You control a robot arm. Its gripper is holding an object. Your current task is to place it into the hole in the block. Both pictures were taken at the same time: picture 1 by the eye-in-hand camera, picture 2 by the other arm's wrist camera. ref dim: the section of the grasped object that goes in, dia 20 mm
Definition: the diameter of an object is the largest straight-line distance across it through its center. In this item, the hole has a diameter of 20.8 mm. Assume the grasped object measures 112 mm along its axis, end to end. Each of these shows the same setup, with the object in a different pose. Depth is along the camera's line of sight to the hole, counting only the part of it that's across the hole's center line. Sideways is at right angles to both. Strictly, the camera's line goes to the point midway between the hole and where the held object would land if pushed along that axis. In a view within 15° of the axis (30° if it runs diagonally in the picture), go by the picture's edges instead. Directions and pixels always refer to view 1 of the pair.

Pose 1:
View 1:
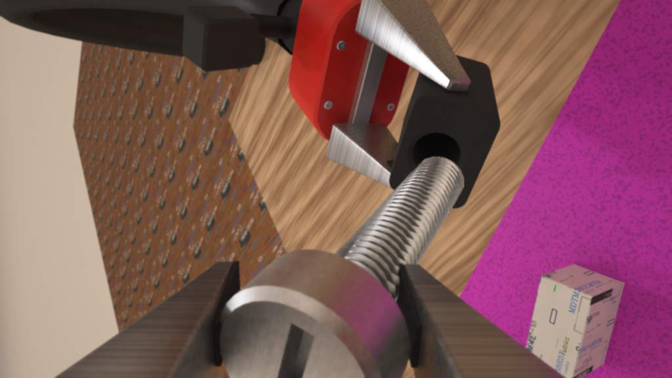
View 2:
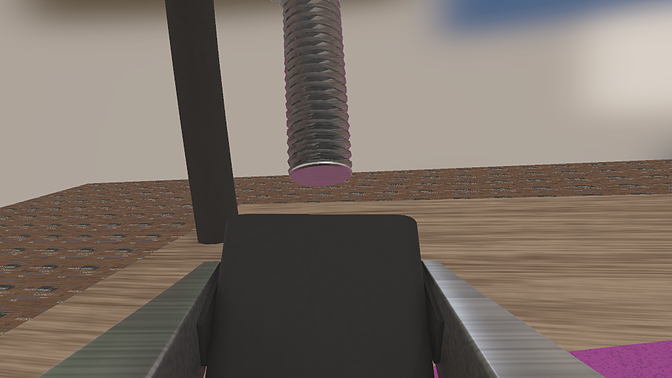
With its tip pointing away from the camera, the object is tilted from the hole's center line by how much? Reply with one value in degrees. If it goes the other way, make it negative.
7
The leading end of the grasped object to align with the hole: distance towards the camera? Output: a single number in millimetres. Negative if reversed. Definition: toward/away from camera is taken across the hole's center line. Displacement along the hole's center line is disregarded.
-2
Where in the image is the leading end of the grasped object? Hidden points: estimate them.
(439, 179)
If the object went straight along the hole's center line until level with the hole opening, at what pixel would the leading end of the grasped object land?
(440, 153)
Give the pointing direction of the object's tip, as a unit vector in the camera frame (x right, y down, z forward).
[0.44, -0.36, 0.82]

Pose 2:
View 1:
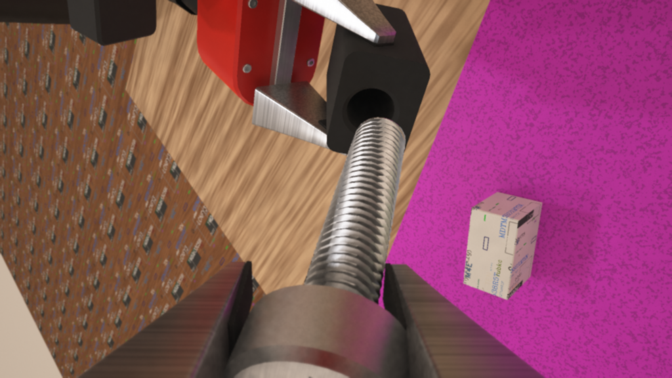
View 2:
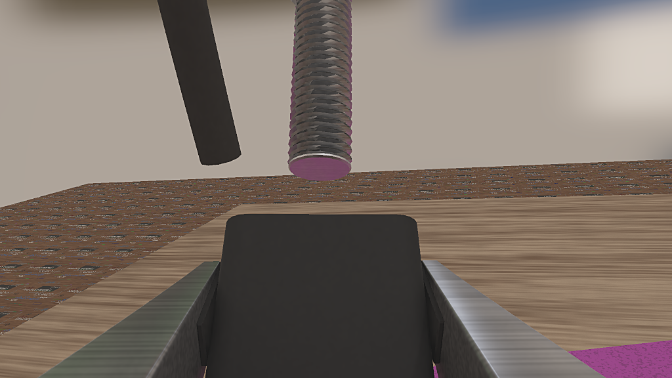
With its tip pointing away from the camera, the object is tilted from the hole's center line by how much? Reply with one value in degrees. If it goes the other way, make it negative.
4
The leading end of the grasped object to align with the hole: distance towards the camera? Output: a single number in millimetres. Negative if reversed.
-2
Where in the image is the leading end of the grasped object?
(379, 139)
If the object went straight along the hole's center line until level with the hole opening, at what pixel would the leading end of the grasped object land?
(374, 108)
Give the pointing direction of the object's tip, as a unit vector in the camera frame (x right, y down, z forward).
[0.20, -0.57, 0.80]

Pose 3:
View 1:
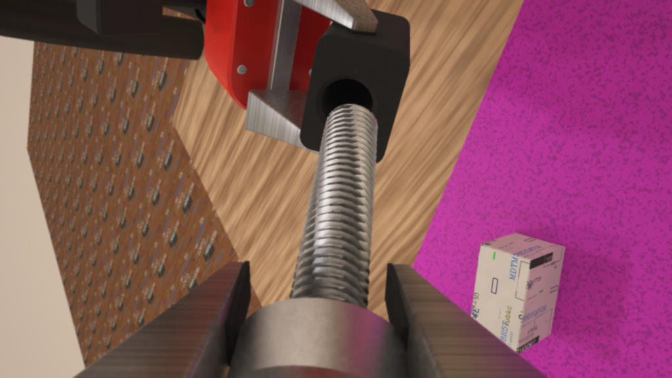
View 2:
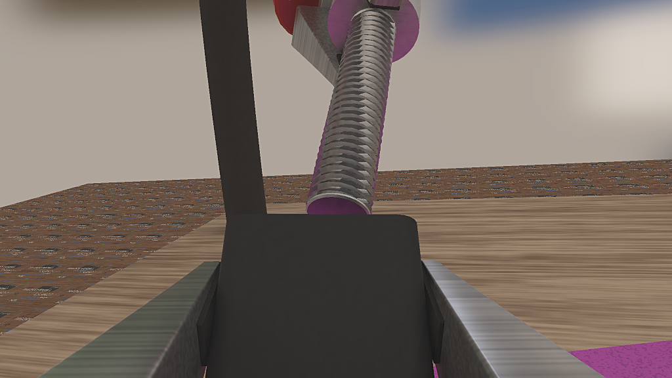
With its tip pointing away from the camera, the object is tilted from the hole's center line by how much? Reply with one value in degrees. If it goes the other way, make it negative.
-9
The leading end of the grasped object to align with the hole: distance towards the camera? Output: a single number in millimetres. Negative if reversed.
3
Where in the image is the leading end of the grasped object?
(351, 125)
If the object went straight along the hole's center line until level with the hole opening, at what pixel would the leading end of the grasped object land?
(354, 114)
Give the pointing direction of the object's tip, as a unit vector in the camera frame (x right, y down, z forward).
[0.09, -0.64, 0.77]

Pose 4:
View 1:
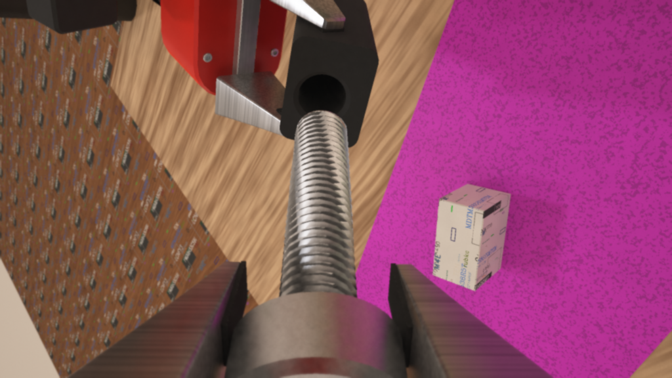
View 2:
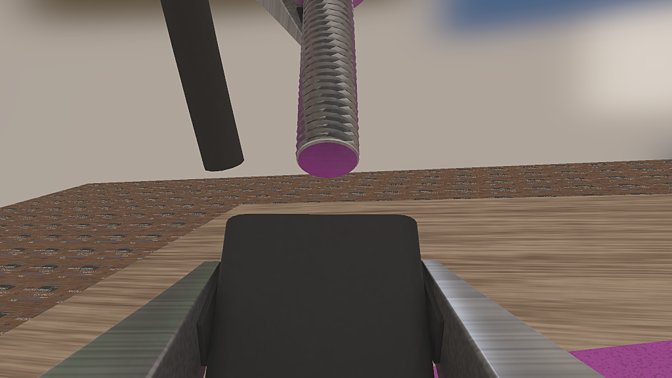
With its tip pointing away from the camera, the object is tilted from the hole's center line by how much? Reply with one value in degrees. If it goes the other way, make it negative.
0
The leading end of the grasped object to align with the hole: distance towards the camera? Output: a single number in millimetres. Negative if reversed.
0
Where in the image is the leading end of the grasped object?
(321, 132)
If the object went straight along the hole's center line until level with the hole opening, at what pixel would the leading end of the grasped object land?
(322, 98)
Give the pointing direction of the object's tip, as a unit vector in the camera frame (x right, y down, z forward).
[-0.01, -0.60, 0.80]

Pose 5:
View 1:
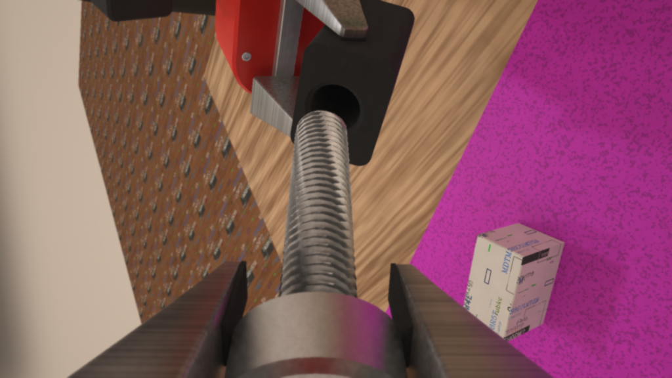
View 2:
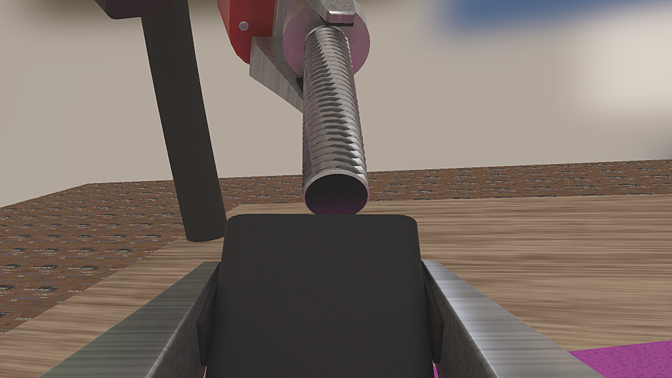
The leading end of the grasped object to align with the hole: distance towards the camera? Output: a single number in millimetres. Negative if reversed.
3
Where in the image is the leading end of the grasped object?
(321, 132)
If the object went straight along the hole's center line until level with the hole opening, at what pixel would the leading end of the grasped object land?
(330, 115)
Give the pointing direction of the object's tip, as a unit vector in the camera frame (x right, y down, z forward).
[-0.01, -0.60, 0.80]

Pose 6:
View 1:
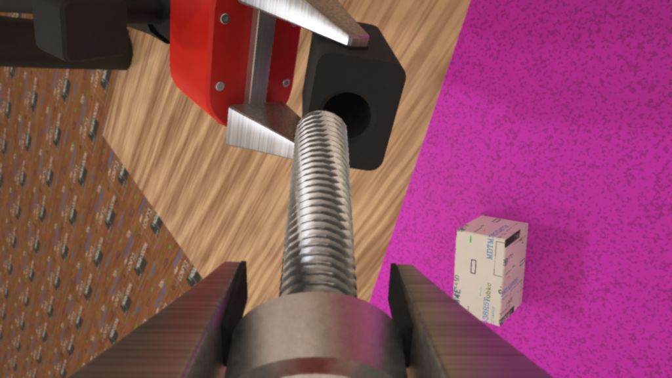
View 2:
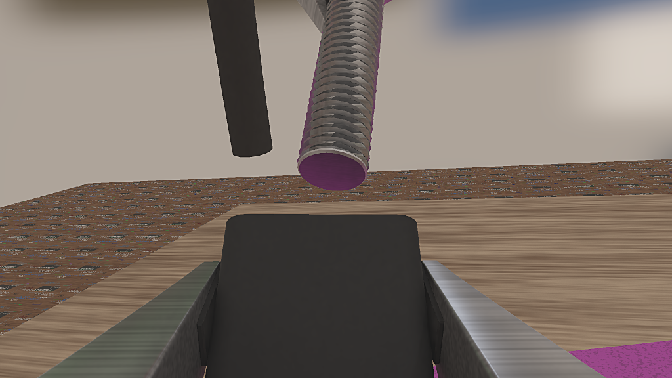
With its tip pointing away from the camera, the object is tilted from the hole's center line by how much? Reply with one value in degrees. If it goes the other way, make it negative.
-6
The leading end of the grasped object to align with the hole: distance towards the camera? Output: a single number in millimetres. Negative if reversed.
-2
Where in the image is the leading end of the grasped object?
(321, 132)
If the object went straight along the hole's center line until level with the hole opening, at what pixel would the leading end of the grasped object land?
(320, 116)
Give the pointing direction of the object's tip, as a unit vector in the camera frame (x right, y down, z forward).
[-0.01, -0.60, 0.80]
